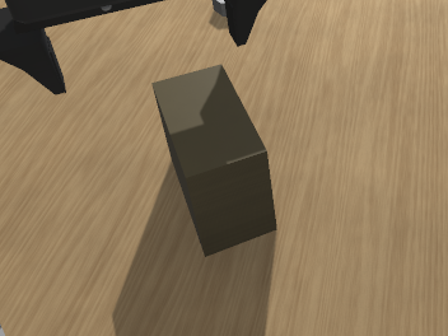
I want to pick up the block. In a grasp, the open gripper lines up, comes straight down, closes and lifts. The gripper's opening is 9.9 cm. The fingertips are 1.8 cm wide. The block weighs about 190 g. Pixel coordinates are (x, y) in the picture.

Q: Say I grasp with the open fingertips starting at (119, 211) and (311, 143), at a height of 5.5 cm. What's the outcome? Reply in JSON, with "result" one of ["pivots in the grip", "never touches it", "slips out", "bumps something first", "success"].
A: {"result": "success"}
